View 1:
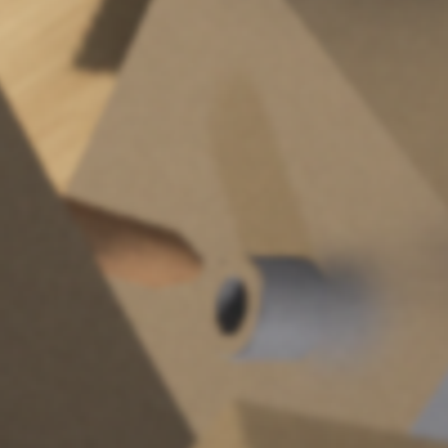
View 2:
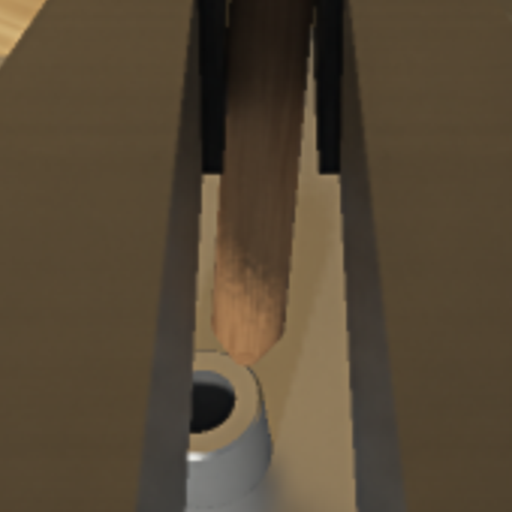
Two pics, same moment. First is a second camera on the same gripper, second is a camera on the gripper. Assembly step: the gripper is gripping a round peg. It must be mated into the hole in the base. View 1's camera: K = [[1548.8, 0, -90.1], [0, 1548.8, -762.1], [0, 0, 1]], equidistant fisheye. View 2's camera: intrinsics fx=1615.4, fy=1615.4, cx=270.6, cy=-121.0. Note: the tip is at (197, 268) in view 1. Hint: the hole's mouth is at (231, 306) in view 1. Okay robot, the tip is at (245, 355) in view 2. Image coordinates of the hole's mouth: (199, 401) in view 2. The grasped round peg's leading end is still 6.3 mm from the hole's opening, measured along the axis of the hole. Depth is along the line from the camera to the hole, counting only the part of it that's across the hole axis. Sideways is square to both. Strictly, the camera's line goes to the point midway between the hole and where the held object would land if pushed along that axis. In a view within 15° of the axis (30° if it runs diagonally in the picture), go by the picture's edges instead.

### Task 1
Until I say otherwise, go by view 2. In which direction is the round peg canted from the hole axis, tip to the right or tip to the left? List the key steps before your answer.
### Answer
Tip at (245, 355)
30 mm back along its center line: (265, 88)
If it were straight, that would be at (201, 115)
The difference has a component of 69.5 px to the right
At about 12.72 px/mm, that's 69.5 / 12.72 = 5.5 mm
Its tail end leans asin(5.5 / 30) = 11° that way, so its tip points to the left
Answer: Left
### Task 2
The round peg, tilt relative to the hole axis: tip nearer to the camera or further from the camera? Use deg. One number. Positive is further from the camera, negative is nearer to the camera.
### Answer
-4
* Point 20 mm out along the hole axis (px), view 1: (54, 294)
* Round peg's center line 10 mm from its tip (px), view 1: (112, 243)
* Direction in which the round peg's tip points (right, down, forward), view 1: [0.88, 0.47, 0.08]
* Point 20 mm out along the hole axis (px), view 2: (167, 257)
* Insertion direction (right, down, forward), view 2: [0.11, 0.80, 0.59]
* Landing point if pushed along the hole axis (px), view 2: (253, 397)
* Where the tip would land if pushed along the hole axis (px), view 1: (251, 271)
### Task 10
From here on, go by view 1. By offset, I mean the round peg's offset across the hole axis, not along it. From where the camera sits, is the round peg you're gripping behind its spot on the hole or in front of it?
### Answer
In front
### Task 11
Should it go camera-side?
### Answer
No.
